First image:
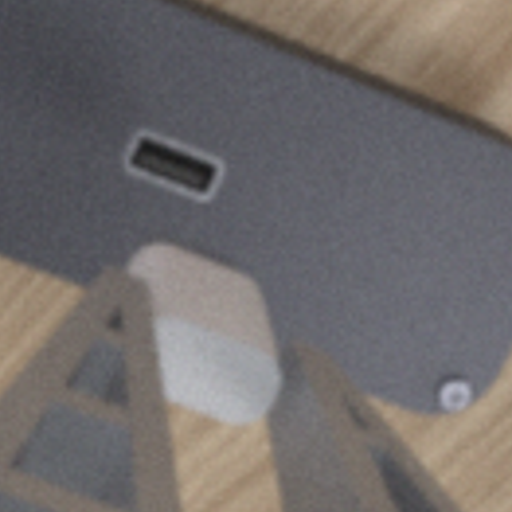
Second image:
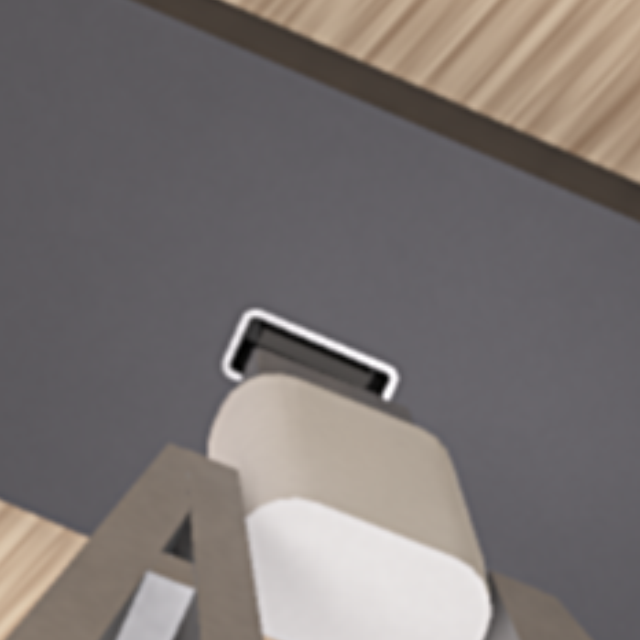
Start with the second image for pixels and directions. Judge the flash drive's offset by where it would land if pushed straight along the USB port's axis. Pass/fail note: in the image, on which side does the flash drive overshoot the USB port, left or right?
Right
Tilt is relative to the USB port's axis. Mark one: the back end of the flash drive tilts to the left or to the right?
right
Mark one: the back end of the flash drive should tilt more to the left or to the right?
left
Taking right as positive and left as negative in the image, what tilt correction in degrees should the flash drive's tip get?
3°
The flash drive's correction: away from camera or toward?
Away from the camera.
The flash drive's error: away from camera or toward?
Toward the camera.
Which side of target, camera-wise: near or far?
Near.
